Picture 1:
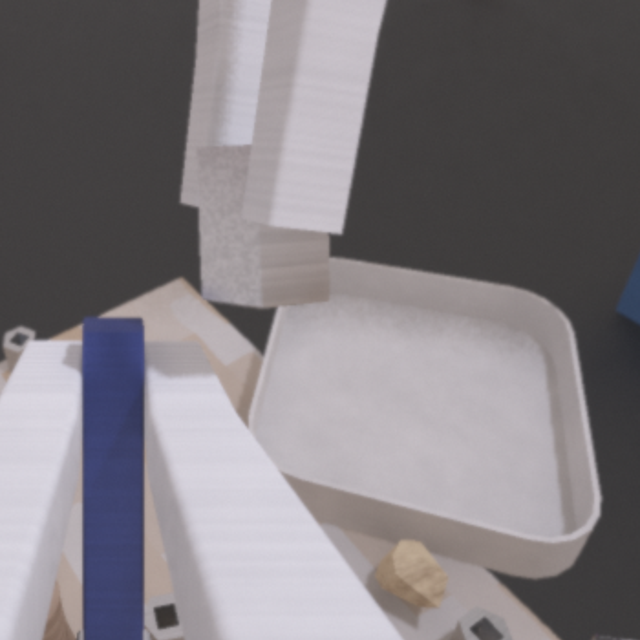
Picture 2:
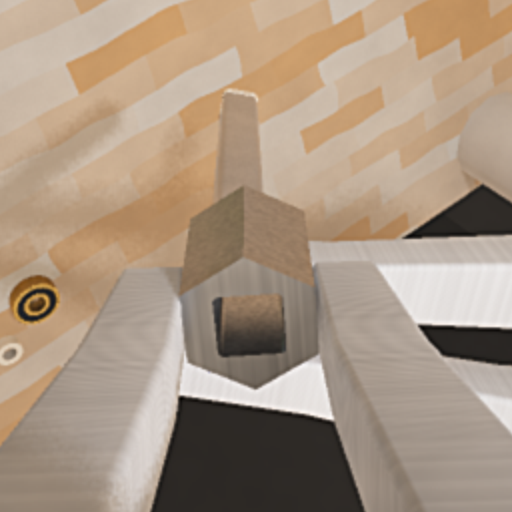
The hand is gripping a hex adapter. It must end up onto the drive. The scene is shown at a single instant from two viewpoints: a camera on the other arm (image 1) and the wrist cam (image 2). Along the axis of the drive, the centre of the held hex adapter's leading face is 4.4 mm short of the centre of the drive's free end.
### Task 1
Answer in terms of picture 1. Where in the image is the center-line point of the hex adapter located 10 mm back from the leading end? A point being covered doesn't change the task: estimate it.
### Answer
(265, 231)
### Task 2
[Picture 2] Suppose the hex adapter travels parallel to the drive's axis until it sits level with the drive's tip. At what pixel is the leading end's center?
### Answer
(249, 231)
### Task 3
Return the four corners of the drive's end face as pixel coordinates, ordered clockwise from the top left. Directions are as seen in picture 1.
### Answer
(84, 317), (142, 317), (145, 331), (81, 331)
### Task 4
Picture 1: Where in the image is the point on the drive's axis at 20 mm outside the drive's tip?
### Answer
(113, 196)
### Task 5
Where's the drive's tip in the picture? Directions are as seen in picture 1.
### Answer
(113, 324)
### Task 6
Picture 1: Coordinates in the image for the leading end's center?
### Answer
(267, 293)
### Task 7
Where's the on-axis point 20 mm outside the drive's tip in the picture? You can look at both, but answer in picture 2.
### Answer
(235, 427)
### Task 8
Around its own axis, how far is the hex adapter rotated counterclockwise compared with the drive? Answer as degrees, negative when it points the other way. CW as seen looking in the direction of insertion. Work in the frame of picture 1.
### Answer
14.7
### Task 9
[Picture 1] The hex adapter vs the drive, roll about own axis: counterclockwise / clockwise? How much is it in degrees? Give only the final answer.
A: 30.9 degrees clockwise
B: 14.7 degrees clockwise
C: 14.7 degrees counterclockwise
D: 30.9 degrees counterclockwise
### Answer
C
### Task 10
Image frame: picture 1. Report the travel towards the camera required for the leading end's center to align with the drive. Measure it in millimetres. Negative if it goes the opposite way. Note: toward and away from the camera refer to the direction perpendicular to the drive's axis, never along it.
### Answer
4
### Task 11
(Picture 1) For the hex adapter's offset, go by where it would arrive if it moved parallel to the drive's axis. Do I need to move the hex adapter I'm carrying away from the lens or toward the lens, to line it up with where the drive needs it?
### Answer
I need to move it toward the lens.
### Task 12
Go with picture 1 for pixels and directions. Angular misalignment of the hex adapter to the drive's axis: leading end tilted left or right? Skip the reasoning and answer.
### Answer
right
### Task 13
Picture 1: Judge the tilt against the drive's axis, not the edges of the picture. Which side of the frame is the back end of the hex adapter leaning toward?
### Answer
Left
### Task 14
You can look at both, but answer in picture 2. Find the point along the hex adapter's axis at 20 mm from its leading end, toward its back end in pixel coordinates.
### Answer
(249, 310)
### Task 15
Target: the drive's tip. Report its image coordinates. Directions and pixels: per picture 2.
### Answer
(236, 353)
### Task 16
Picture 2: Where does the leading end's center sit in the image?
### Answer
(249, 243)
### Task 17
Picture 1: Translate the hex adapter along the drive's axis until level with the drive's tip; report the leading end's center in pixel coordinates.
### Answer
(266, 321)
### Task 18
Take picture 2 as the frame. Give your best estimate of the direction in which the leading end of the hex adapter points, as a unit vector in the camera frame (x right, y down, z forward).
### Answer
[0.01, -0.33, 0.94]
